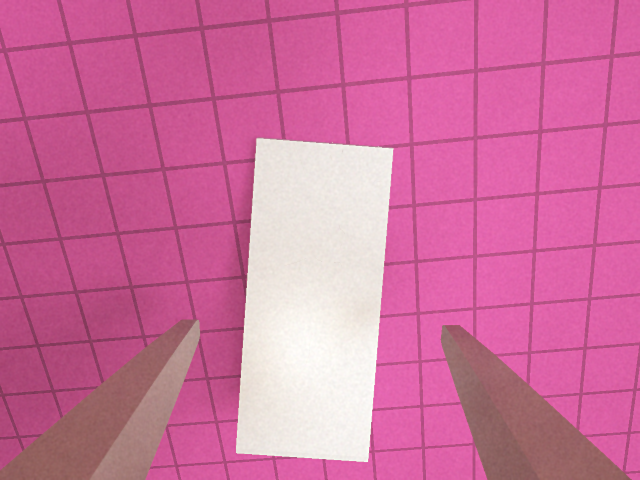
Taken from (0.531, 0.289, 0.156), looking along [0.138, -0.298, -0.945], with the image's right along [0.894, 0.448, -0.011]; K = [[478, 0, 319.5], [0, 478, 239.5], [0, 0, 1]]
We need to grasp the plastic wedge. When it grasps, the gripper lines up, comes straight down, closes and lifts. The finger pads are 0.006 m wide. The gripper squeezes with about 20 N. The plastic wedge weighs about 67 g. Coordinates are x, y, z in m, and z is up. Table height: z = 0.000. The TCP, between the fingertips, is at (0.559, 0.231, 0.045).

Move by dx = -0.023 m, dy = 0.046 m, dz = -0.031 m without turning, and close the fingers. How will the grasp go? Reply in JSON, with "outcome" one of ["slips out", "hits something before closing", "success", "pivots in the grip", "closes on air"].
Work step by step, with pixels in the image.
Open fingertips: (212, 118) and (431, 122)
Their height above the table: 0.013 m
Way in: clear.
Between the pads: nothing. They close 0.040 m to the side of it.
Answer: {"outcome": "closes on air"}
